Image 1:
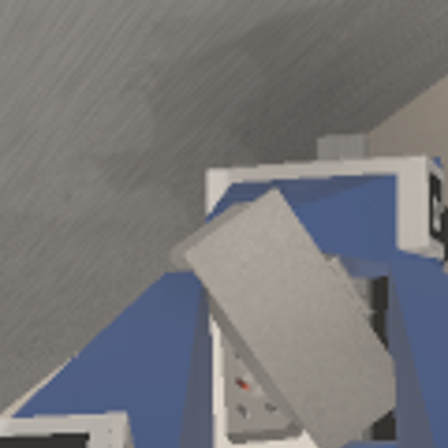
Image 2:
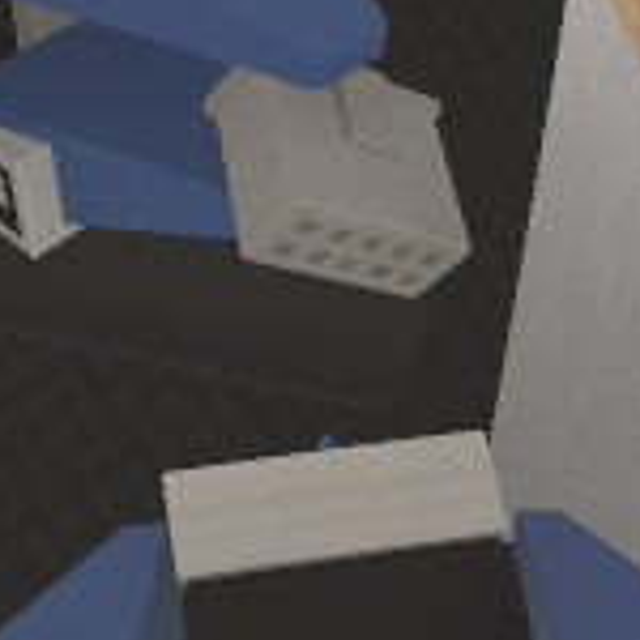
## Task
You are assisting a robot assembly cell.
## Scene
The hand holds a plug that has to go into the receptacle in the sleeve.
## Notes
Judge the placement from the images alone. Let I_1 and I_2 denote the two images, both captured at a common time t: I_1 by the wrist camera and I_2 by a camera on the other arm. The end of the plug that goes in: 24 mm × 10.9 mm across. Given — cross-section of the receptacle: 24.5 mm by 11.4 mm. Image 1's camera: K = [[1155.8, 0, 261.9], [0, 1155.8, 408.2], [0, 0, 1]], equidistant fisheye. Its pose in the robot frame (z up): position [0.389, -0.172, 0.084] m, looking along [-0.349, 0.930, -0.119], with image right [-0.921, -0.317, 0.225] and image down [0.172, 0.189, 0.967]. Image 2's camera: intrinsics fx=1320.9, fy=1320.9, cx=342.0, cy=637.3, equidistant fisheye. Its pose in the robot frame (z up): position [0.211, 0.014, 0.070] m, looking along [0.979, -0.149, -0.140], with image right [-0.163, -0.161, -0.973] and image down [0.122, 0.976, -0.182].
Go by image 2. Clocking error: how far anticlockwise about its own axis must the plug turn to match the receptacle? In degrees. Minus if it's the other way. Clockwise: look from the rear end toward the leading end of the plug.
-31.8
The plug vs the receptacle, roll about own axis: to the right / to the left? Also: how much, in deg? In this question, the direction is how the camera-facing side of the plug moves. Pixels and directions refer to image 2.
31.8° right
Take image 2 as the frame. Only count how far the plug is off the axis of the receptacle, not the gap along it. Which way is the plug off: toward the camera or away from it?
Away from the camera, 6.4 mm.
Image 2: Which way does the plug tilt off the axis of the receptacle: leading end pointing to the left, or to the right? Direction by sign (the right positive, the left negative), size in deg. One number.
+0.2
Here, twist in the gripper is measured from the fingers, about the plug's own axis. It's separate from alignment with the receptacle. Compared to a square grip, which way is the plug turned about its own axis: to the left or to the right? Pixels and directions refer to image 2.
Right
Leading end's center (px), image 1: [260, 308]
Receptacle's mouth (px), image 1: [260, 358]
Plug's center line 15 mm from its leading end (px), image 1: [287, 318]
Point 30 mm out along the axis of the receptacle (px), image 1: [307, 386]
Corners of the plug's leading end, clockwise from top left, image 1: [165, 253], [240, 199], [352, 362], [280, 415]
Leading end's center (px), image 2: [360, 254]
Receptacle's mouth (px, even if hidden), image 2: [320, 486]
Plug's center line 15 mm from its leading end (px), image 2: [334, 146]
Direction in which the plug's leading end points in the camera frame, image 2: [0.18, 0.94, -0.28]
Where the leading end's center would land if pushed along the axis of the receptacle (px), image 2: [414, 493]
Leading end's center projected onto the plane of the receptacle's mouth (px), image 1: [223, 294]
